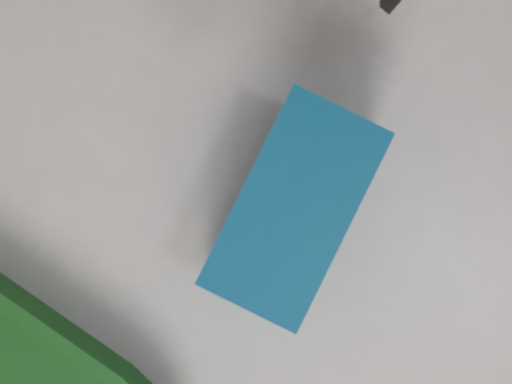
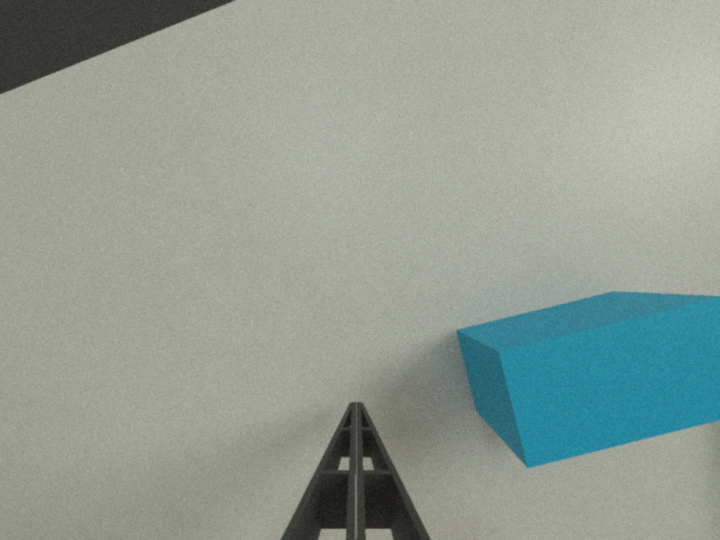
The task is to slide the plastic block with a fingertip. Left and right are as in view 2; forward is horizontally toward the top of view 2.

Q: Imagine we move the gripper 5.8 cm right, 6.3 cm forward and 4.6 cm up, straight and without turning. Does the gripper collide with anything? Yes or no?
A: No
